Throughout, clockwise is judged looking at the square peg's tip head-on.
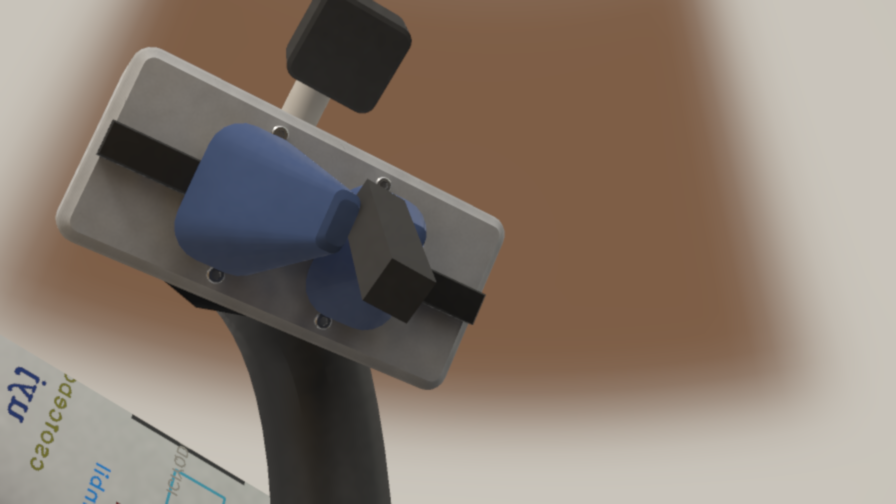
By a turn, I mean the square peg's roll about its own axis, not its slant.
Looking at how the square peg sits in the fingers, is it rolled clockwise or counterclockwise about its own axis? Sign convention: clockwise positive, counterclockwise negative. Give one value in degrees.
+4
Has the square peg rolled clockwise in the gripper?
Yes
